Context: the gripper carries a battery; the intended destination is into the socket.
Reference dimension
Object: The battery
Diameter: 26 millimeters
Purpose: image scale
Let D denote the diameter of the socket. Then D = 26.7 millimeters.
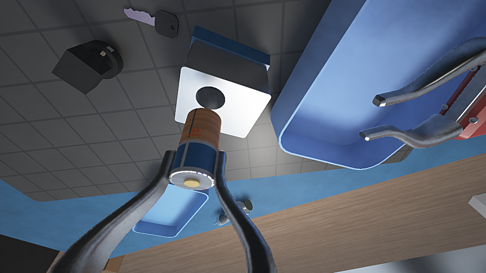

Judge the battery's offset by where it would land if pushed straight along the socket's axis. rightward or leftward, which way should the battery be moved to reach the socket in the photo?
rightward

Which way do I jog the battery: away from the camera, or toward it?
away

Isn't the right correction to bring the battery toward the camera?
No
